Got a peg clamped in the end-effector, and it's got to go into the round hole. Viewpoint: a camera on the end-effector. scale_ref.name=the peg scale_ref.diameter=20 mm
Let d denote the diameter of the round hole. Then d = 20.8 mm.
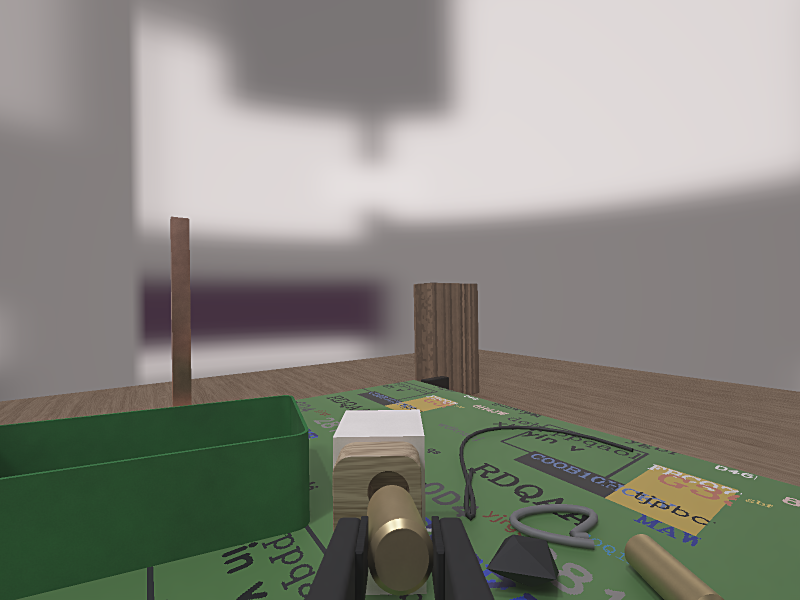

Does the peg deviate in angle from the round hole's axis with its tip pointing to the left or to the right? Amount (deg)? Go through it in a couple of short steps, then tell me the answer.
Tip at x=391, y=510
30 mm back along its center line: x=396, y=536
If it were straight, that would be at x=388, y=560
The difference has a component of 6.8 px to the right
At about 2.96 px/mm, that's 6.8 / 2.96 = 2.3 mm
Its tail end leans asin(2.3 / 30) = 4° that way, so its tip points to the left
Answer: 4° left
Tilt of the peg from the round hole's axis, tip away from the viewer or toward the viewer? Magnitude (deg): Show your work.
If it were straight, the peg would be seen about 30° from end-on
It's seen about 15° from end-on
Its tail end leans 30 - 15 = 15° toward the viewer, so its tip points away from the viewer
Answer: 15° away
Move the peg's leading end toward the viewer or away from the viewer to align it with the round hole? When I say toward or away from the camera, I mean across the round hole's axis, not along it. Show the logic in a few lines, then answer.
Tip at x=391, y=510, round hole at x=388, y=492
Gap along the axis ≈ 27.2 mm
Pushed straight in, it lands at x=392, y=478
Its miss has a component of 13.6 px toward the viewer
Scale that way ≈ 2.03 px/mm
Offset = 13.6 / 2.03 = 6.7 mm
Answer: away
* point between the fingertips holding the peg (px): x=399, y=542
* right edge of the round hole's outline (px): x=409, y=493
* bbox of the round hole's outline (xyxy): [367, 471, 409, 512]
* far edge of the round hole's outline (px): x=387, y=513
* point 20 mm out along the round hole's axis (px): x=387, y=515
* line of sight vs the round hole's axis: 28°
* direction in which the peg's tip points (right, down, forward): [-0.09, 0.26, 0.96]
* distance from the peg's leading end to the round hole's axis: 6.9 mm
